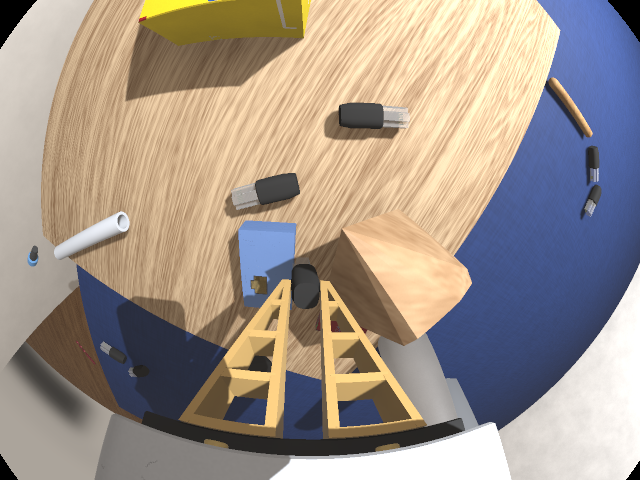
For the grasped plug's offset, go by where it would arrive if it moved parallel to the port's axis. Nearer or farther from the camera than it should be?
nearer
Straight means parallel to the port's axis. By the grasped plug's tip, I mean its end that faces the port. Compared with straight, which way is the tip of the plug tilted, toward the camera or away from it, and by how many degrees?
Away from the camera, 11.7°
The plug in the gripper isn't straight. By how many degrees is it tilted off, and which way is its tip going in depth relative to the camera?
11.7°, tip away from the camera
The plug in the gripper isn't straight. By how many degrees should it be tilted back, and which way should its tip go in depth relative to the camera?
11.7°, tip toward the camera
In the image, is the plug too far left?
No
